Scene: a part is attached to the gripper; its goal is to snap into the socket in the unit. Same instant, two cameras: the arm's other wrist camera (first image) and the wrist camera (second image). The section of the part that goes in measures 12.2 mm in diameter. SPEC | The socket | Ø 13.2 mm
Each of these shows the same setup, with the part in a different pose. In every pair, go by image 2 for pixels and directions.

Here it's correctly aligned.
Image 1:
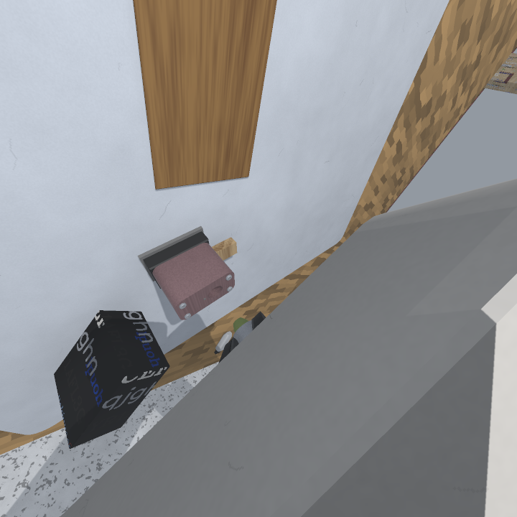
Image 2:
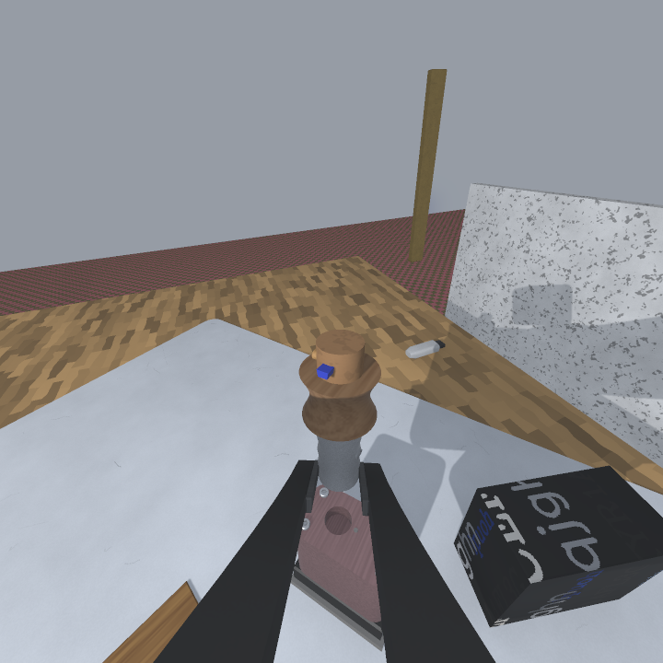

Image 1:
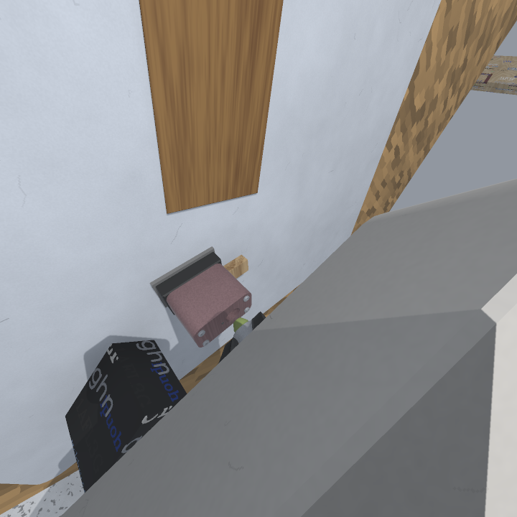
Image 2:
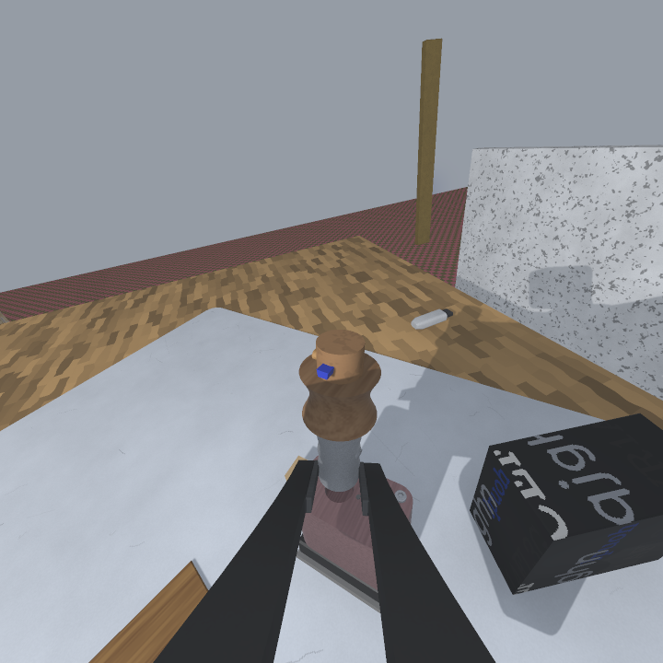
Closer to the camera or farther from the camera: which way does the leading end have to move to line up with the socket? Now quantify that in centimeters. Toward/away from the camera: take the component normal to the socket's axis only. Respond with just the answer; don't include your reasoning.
Farther, 0.1 cm
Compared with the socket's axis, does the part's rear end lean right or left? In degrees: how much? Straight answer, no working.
Right, 5°
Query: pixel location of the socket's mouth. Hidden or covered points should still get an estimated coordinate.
(339, 487)
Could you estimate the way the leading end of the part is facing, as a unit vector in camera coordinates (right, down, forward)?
[0.00, 0.87, 0.49]

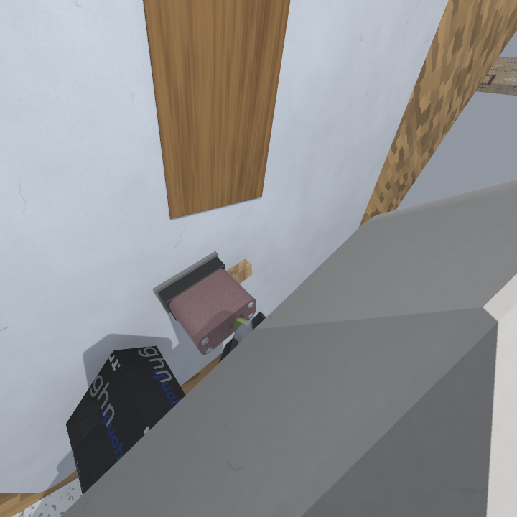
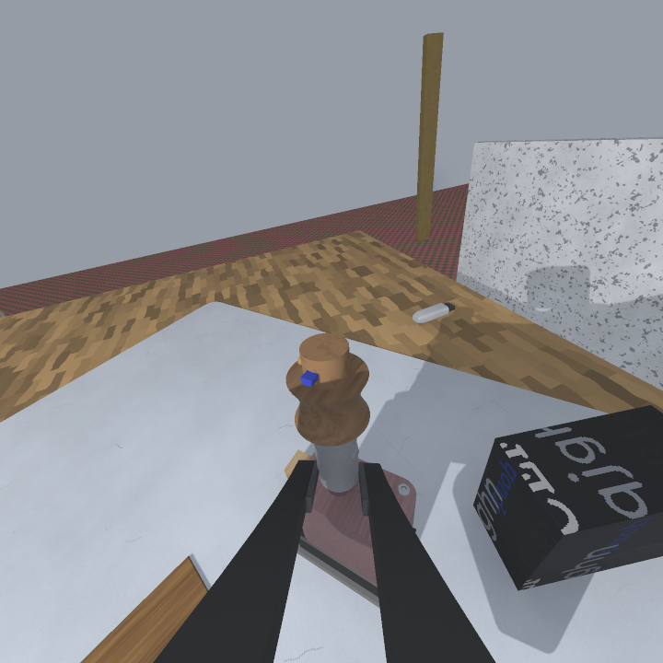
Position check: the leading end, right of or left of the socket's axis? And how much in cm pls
0.0 cm
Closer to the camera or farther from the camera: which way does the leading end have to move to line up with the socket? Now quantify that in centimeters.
0.0 cm
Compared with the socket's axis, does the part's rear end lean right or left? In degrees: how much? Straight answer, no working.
0°
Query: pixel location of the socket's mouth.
(340, 481)
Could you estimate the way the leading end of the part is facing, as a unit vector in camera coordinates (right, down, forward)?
[0.09, 0.85, 0.52]

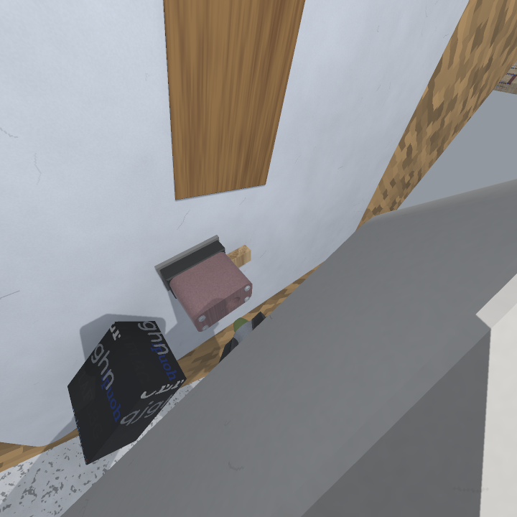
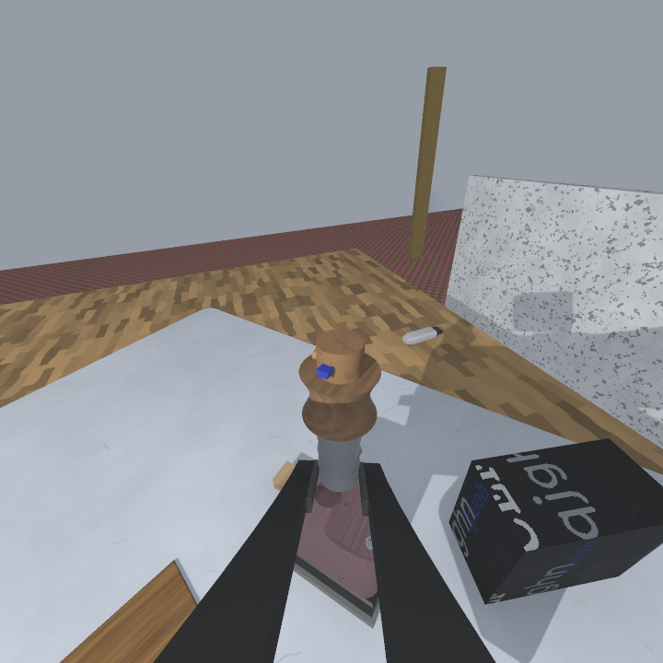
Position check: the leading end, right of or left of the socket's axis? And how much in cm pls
Right, 0.5 cm
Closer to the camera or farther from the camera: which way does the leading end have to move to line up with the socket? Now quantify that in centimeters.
Farther, 0.4 cm
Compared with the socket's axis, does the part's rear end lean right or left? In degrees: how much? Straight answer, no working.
0°
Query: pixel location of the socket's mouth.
(328, 493)
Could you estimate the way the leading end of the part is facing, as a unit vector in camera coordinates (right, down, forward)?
[0.00, 0.87, 0.49]

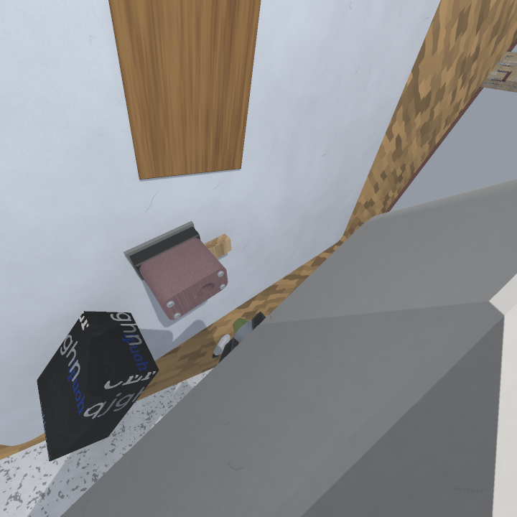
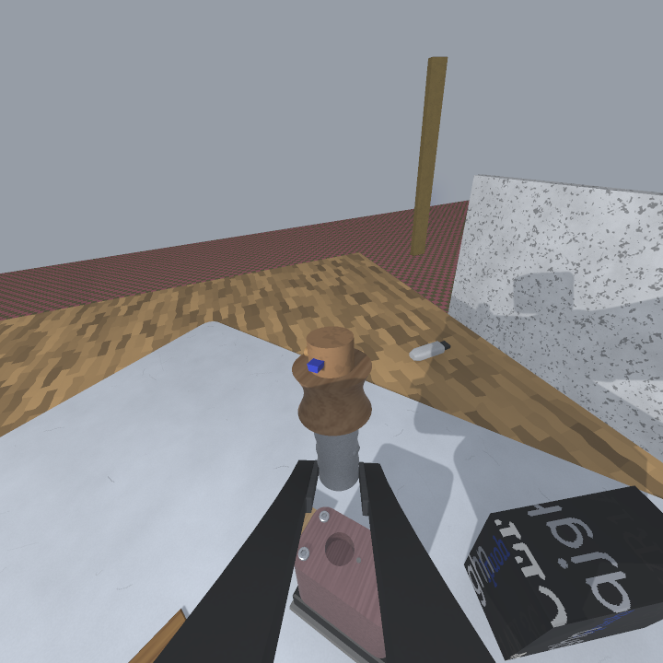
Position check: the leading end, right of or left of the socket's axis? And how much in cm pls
Right, 0.1 cm
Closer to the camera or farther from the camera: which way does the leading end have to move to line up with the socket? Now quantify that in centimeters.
Closer, 1.2 cm
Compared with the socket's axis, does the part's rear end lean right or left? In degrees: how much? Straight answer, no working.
Left, 2°
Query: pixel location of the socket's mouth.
(339, 548)
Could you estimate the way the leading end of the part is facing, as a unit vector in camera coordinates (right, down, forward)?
[0.06, 0.90, 0.44]

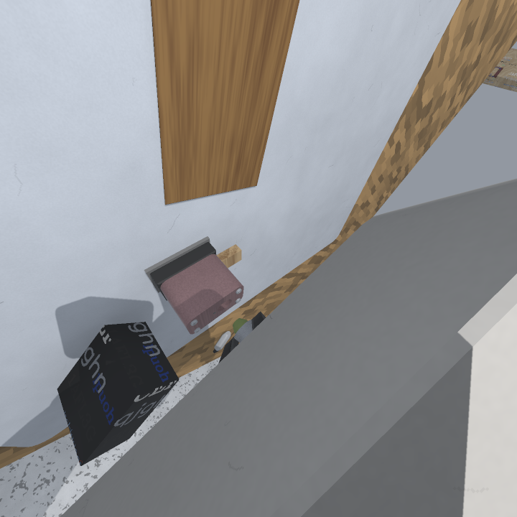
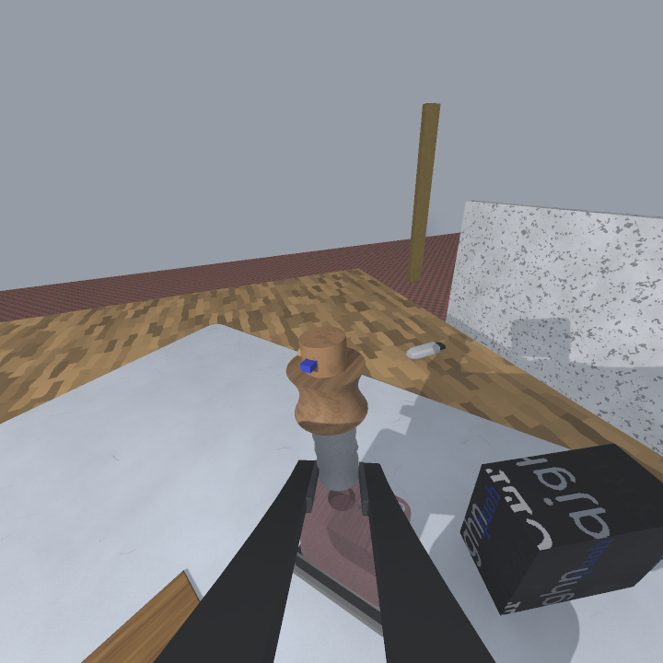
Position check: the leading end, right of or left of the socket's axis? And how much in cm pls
Left, 0.1 cm
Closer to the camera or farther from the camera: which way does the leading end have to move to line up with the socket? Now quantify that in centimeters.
Farther, 0.6 cm
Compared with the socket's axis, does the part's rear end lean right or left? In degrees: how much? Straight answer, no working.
Left, 5°
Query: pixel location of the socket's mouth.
(341, 497)
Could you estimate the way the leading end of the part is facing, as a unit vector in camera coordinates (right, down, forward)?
[0.10, 0.90, 0.43]
